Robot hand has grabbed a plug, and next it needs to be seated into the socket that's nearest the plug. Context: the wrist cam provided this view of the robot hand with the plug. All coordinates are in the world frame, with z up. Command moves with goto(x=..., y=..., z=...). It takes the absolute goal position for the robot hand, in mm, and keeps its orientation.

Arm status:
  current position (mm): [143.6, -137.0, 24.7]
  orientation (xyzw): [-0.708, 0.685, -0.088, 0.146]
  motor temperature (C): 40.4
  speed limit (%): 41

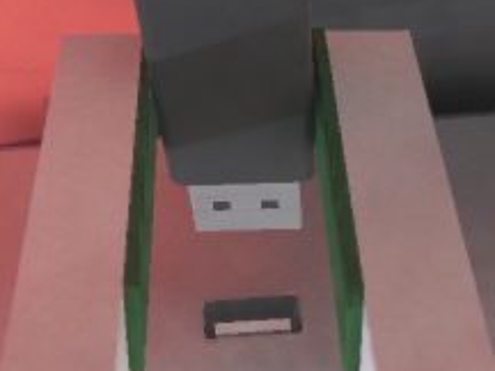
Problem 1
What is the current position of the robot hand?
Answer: [143.6, -137.0, 24.7]
